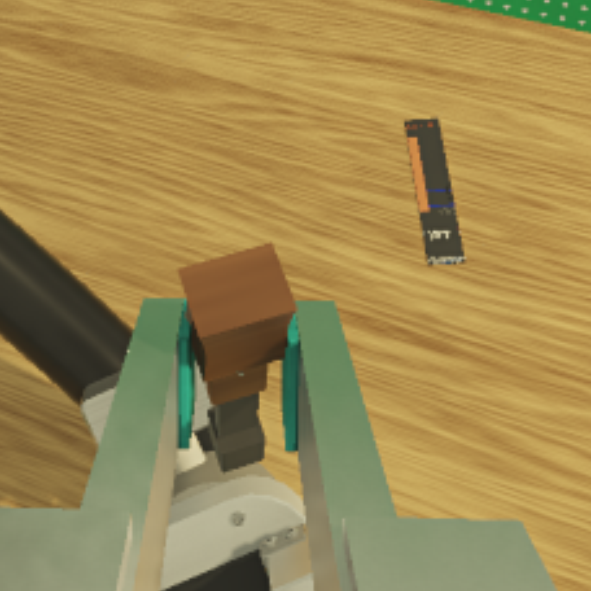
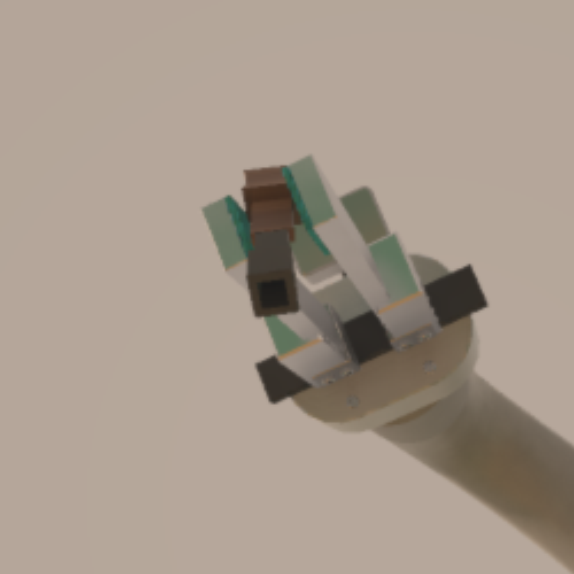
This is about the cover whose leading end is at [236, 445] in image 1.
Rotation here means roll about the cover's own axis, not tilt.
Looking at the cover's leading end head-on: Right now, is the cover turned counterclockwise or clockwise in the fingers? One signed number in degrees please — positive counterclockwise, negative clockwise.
-18

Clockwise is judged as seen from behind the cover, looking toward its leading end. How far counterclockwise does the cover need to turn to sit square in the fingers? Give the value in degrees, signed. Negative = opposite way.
-18

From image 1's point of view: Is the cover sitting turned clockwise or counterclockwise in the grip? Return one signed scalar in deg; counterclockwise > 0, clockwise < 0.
18
